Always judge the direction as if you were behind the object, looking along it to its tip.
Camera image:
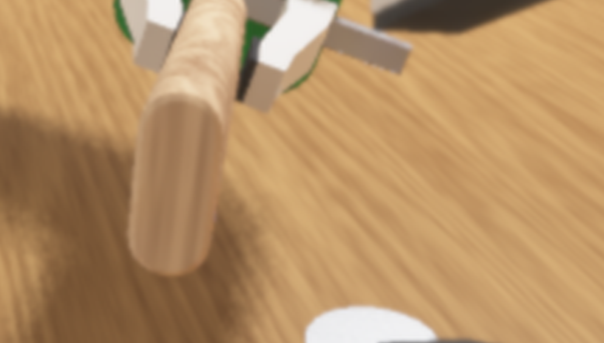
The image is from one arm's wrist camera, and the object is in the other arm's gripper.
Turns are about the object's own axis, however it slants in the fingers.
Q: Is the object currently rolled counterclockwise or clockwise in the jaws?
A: clockwise
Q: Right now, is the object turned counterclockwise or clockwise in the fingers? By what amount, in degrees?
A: 14° clockwise
